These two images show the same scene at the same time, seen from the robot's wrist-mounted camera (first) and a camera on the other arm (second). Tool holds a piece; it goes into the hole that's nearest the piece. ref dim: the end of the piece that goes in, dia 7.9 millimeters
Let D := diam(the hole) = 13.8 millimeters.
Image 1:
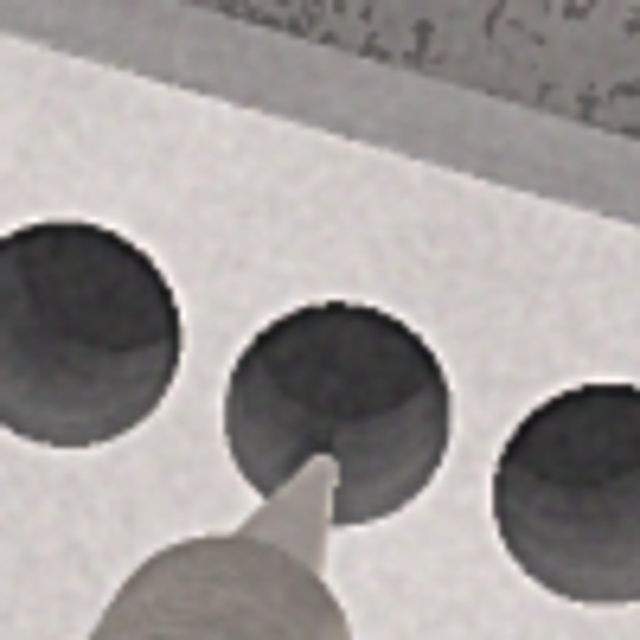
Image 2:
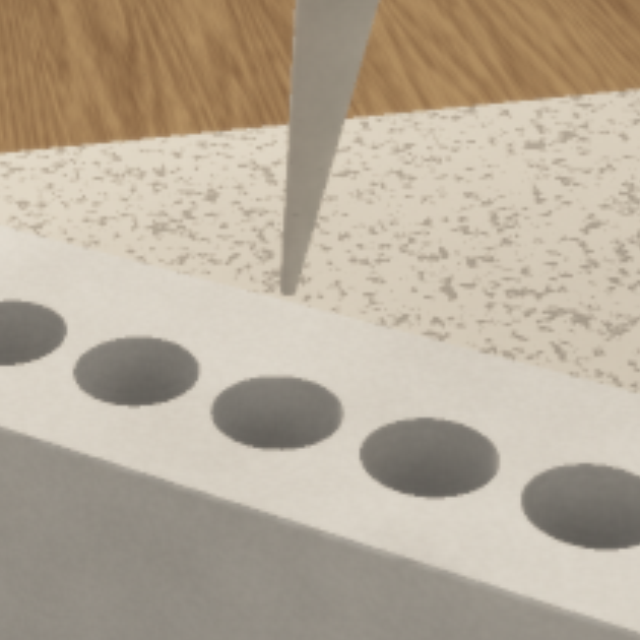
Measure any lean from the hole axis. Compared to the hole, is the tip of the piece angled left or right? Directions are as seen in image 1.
Right.
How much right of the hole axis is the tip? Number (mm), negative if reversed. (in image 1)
0
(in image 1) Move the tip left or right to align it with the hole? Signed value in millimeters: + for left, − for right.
0
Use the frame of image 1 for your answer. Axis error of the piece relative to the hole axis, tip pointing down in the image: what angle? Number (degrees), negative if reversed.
-3
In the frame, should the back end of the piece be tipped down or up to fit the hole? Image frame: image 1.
up
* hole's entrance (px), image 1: [337, 415]
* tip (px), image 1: [322, 468]
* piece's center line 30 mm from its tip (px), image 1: [240, 631]
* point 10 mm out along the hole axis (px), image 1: [333, 450]
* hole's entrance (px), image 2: [277, 412]
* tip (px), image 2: [287, 292]
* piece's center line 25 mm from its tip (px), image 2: [327, 56]
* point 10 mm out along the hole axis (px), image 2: [280, 331]
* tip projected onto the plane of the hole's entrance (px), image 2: [281, 412]
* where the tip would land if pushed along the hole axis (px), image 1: [329, 416]
